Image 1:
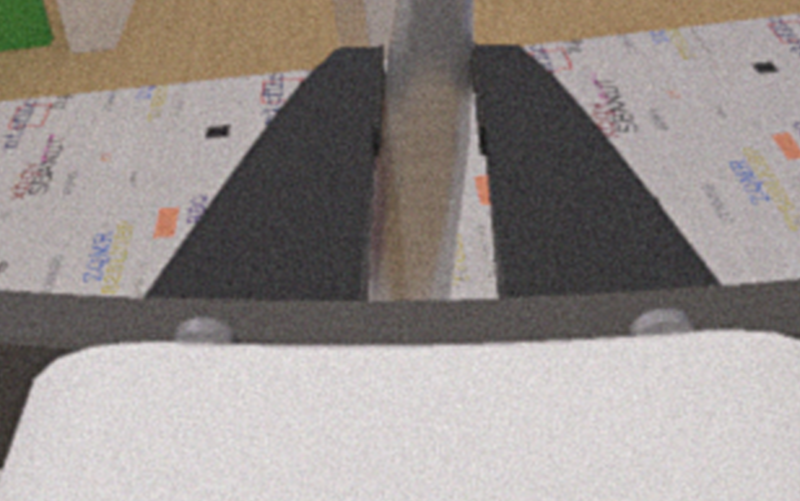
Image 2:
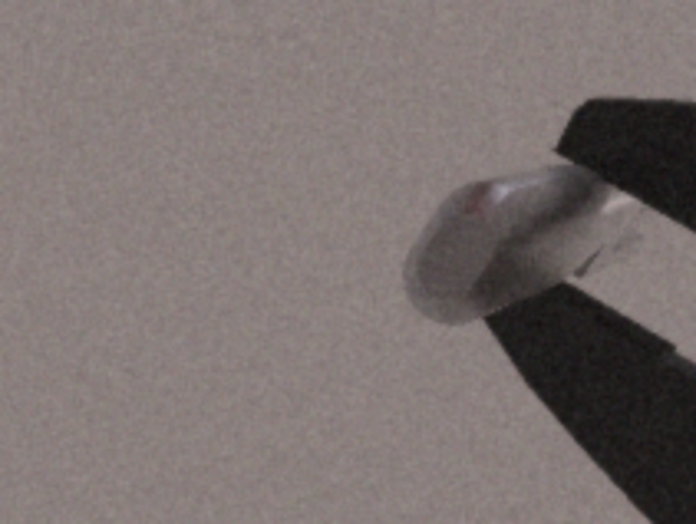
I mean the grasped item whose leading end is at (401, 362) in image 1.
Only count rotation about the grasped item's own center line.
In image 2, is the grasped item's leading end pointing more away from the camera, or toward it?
toward

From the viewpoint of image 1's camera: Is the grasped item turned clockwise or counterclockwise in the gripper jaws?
counterclockwise
